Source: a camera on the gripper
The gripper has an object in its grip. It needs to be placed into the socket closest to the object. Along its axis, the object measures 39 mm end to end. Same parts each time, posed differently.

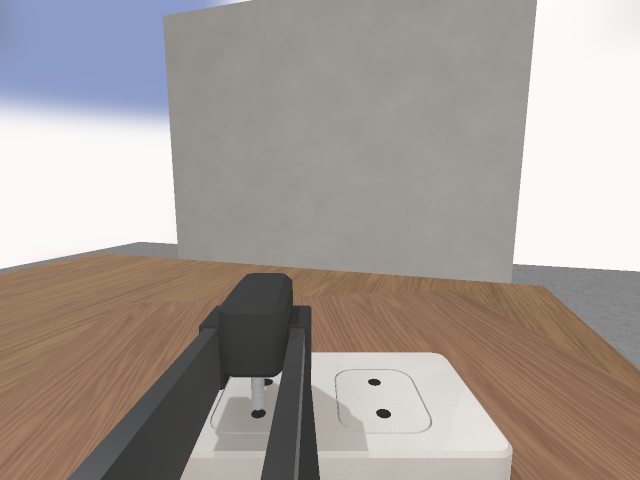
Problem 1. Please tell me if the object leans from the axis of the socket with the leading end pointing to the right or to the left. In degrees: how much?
0°
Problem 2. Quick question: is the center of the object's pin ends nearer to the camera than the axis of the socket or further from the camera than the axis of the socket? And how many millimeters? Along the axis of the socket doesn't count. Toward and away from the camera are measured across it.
0.0 mm
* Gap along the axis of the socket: 2.4 mm

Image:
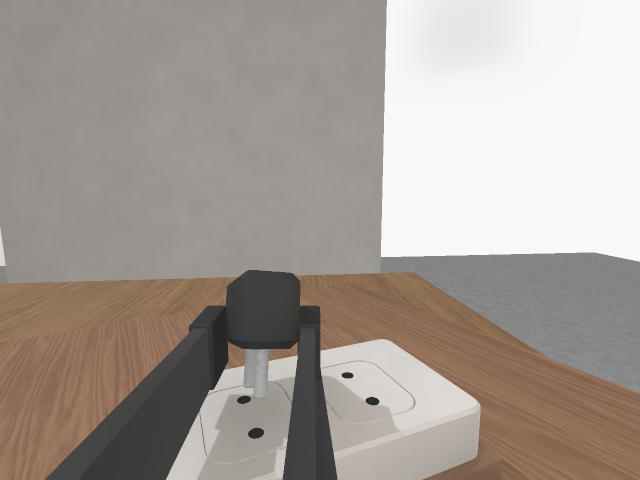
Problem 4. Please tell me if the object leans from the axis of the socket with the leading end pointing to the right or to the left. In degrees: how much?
6° left
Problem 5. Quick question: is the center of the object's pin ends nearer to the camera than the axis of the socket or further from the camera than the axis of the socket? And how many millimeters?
2.7 mm further
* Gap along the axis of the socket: 6.5 mm

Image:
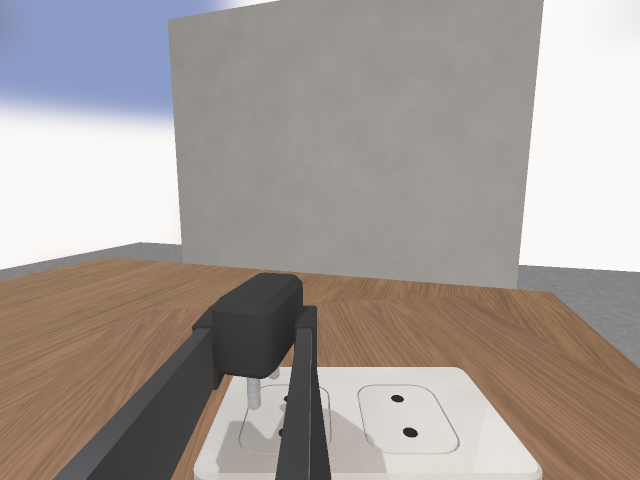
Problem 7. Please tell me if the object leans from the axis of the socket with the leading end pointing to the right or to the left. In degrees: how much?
0°
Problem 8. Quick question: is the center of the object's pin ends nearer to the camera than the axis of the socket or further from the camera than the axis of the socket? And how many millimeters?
1.7 mm further
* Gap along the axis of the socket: 9.0 mm

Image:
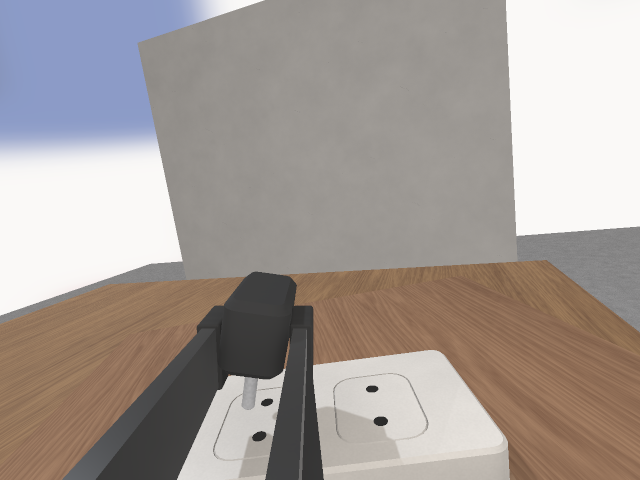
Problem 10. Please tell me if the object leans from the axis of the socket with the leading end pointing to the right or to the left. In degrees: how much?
16° left
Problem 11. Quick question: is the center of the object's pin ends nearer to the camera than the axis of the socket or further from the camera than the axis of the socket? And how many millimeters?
0.9 mm nearer
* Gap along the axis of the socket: 12.4 mm

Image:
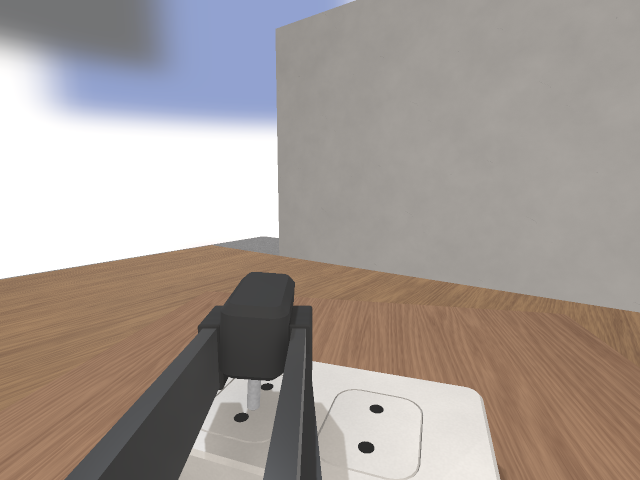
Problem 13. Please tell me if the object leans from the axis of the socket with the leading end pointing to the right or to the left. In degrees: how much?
4° left
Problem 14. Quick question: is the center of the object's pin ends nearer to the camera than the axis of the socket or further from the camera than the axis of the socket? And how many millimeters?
1.9 mm further
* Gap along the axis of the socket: 3.0 mm

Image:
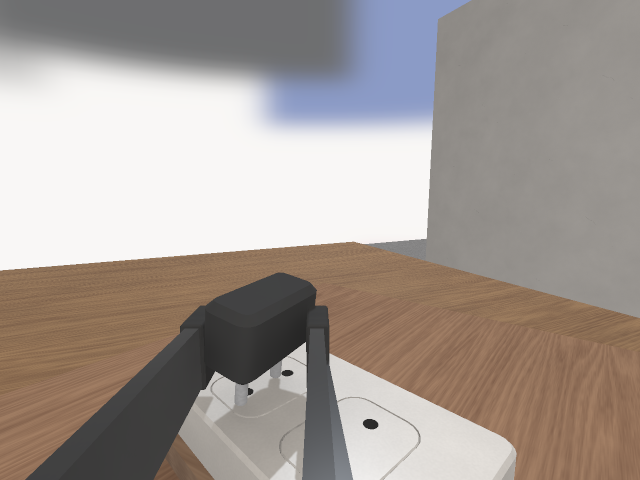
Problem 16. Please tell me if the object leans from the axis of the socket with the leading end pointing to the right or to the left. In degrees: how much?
5° left
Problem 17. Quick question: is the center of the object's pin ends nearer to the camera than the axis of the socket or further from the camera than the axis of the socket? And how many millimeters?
5.0 mm nearer
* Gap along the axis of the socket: 0.9 mm

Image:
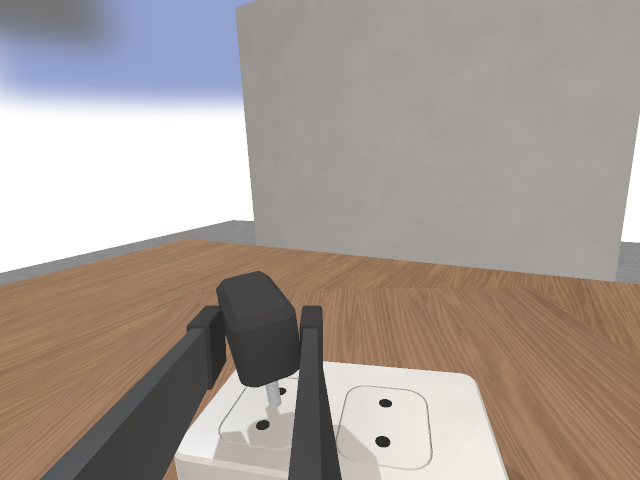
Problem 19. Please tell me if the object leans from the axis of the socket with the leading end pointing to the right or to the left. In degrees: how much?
4° right
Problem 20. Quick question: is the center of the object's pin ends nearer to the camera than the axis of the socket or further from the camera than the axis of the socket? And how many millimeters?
1.8 mm nearer
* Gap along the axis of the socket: 9.8 mm
